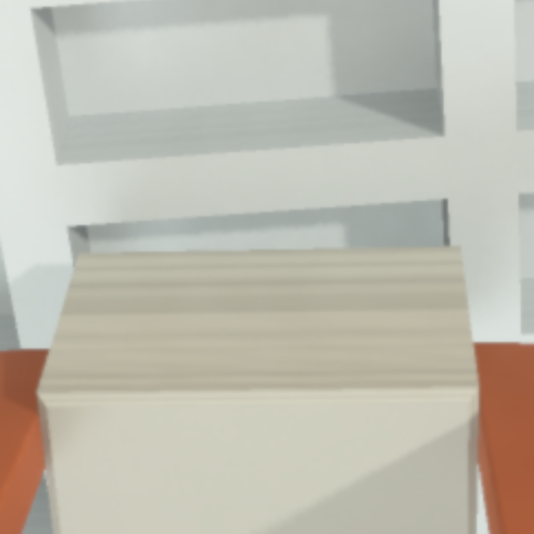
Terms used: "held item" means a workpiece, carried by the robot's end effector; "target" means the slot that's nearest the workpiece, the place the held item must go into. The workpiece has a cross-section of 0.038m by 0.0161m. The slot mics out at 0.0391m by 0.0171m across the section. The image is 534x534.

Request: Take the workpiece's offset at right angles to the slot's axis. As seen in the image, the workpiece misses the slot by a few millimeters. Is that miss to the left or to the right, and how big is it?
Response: To the right, 0.9 mm
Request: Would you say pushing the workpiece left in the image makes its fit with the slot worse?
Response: No
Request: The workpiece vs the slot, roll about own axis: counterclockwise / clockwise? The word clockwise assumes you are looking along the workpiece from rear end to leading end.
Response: Clockwise
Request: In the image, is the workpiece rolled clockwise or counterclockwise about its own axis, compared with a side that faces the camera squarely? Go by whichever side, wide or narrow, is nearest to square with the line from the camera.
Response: Counterclockwise
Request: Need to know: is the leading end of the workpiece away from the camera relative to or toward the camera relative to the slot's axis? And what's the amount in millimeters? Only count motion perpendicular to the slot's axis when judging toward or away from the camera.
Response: Away, 0.4 mm
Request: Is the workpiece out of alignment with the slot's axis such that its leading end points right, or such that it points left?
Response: Right
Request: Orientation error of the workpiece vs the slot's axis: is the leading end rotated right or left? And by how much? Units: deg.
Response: Right, 2°
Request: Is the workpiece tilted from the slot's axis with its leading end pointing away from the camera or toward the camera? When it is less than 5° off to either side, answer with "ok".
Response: ok
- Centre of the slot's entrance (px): x=263, y=283
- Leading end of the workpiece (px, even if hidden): x=271, y=315
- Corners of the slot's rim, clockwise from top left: x=66, y=226, x=447, y=198, x=454, y=339, x=89, y=364
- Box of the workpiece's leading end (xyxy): [89, 250, 450, 377]
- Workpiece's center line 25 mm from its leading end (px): x=261, y=454
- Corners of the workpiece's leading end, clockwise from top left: x=89, y=256, x=450, y=250, x=450, y=373, x=101, y=377
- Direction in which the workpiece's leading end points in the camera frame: [0.05, -0.44, 0.90]
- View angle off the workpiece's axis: 30°
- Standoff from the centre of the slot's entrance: 5.4 mm
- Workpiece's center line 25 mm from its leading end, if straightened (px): x=269, y=467
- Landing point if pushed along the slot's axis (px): x=272, y=287
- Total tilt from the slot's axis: 4°
